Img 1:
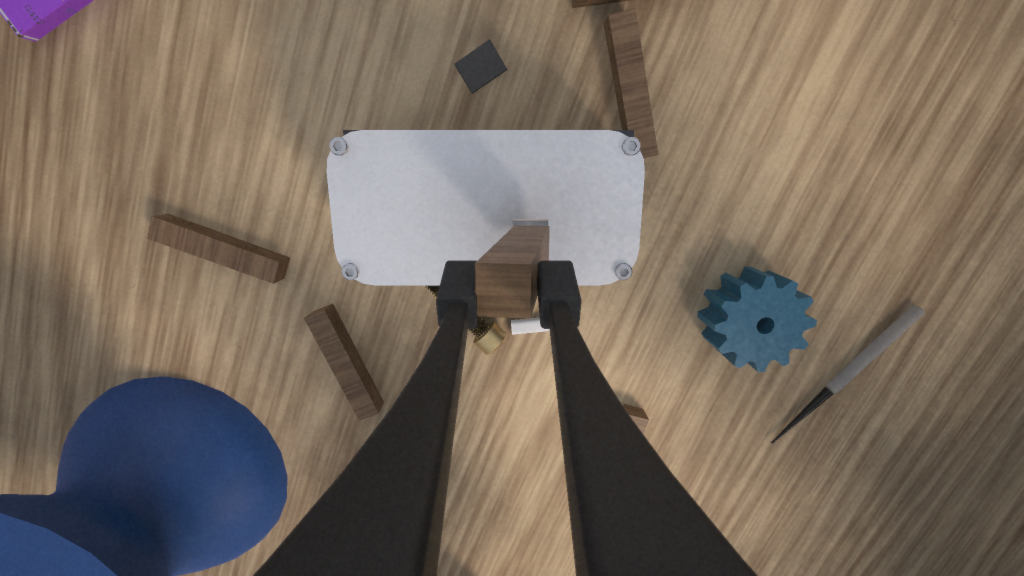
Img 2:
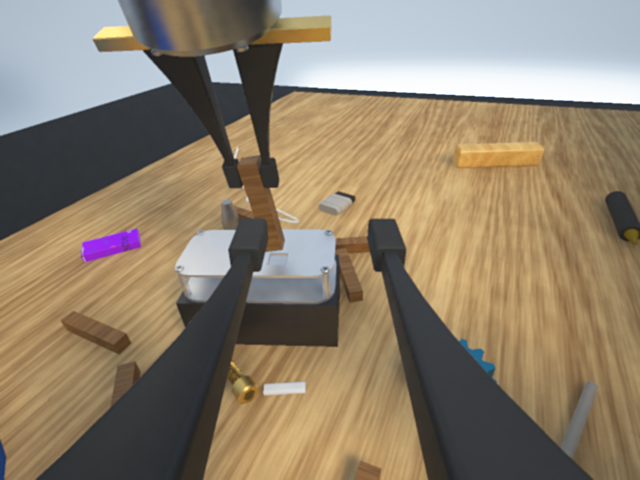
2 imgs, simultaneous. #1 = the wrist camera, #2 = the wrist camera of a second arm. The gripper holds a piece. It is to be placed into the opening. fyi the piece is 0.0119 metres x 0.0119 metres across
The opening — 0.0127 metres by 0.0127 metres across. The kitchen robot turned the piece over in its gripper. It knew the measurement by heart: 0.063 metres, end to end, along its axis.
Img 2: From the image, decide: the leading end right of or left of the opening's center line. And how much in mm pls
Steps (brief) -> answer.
Leading end at (275, 245), opening at (277, 258)
Gap along the axis ≈ 11.3 mm
Pushed straight in, it lands at (277, 258)
Its miss has a component of 0.1 px left
Scale that way ≈ 1.43 px/mm
Offset = 0.1 / 1.43 = 0.1 mm
Final answer: left, 0.1 mm
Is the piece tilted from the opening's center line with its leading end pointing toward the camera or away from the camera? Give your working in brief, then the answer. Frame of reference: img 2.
If it were straight, the piece would be seen about 55° from end-on
It's seen about 57° from end-on
Its back end leans 57 - 55 = 2° away from the camera, so its leading end points toward the camera
Final answer: toward
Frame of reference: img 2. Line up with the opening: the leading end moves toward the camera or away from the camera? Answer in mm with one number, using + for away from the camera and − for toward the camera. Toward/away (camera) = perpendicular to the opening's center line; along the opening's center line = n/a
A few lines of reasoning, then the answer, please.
Leading end at (275, 245), opening at (277, 258)
Gap along the axis ≈ 11.3 mm
Pushed straight in, it lands at (277, 258)
Its miss has a component of 0.0 px away from the camera
Scale that way ≈ 0.85 px/mm
Offset = 0.0 / 0.85 = 0.0 mm
Final answer: 0.0
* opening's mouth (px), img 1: (530, 237)
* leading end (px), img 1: (531, 242)
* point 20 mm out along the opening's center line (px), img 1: (533, 247)
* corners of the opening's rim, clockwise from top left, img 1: (513, 220), (548, 220), (547, 255), (513, 255)
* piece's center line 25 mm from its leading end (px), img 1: (523, 256)
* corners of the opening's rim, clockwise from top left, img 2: (270, 253), (287, 253), (285, 264), (267, 264)
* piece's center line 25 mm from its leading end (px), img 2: (265, 215)
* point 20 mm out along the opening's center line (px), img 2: (274, 235)
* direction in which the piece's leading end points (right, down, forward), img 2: [0.19, 0.81, 0.55]
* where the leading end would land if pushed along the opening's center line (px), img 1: (530, 237)
